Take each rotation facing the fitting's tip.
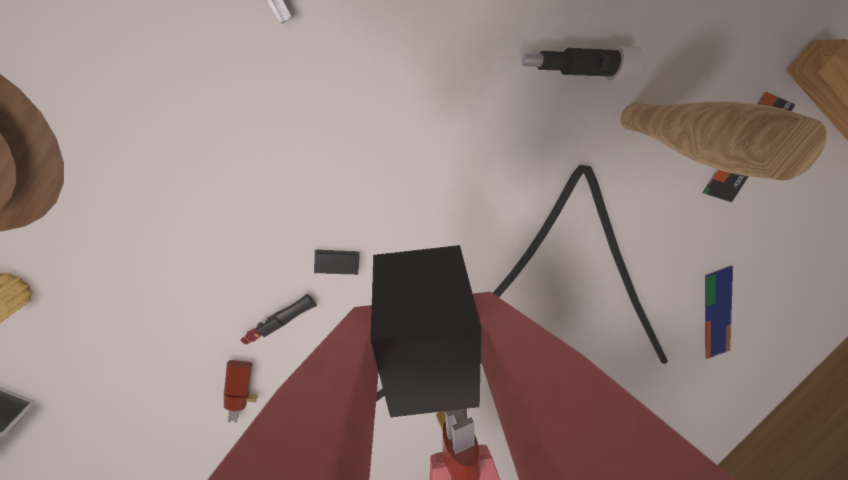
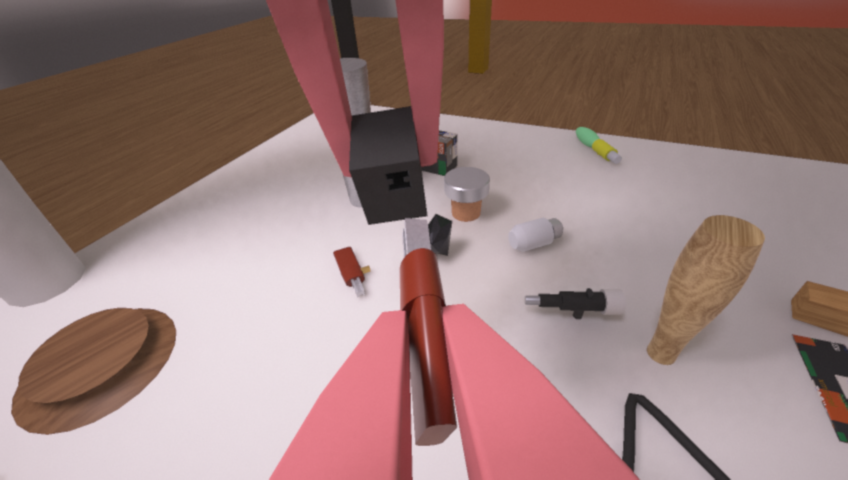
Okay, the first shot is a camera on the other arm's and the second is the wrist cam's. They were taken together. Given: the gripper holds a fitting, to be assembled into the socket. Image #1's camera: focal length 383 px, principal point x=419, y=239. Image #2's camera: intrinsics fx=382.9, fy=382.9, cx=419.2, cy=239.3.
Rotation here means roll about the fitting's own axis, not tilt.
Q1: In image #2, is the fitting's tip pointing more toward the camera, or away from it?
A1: Away
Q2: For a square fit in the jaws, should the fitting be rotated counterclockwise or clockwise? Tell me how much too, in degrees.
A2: Clockwise, 13°
